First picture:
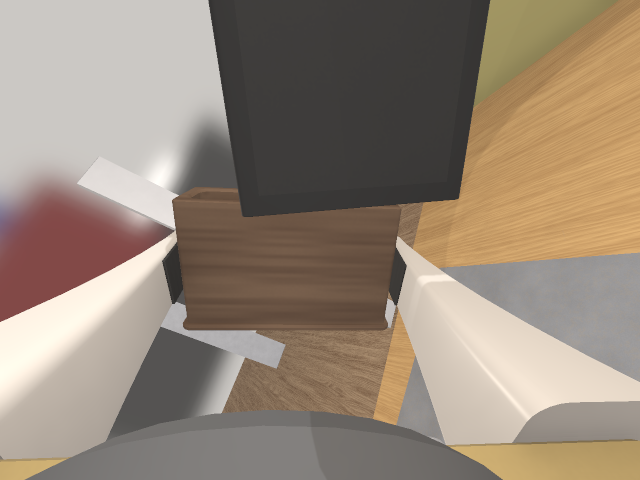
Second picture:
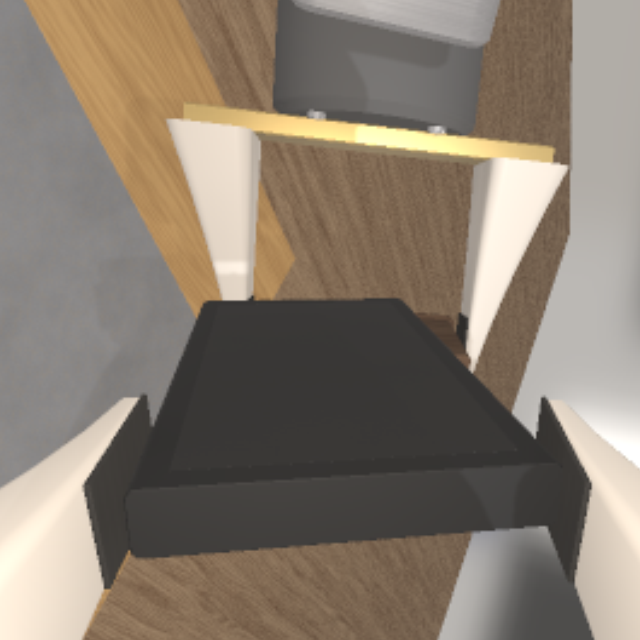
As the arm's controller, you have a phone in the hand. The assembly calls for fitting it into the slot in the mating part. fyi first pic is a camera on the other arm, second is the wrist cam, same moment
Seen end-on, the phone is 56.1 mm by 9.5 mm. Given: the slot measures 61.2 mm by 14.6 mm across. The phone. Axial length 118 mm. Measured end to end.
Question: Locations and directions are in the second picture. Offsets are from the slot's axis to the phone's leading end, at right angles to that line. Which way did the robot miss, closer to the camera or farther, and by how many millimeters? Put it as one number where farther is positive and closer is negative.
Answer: -20 mm

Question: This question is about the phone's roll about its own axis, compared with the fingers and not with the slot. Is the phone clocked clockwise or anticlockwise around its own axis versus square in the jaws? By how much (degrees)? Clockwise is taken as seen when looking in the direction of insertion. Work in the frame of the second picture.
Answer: 0.3° anticlockwise

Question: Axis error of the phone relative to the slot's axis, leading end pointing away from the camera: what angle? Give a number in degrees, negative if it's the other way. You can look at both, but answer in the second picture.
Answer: 2.6

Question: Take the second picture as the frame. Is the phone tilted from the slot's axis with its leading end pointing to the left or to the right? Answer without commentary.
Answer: left

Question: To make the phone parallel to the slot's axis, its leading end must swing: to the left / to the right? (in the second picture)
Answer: right

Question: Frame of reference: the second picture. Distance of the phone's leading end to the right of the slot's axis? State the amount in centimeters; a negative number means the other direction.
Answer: -1.5

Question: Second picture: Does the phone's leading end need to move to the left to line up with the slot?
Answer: no

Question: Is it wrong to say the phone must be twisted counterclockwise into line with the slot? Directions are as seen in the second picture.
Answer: Yes

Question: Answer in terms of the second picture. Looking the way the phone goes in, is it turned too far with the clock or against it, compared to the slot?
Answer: Against it
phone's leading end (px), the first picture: [351, 203]
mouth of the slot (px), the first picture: [291, 196]
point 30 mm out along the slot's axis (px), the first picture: [293, 94]
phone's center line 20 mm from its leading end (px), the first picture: [352, 121]
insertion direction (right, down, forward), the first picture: [-0.05, 0.94, 0.35]
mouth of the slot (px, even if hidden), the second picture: [357, 381]
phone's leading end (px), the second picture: [305, 316]
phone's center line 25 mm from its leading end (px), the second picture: [311, 337]
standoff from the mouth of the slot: 0.3 cm
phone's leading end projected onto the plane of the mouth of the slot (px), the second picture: [306, 313]
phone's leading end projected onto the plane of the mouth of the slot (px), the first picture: [350, 214]
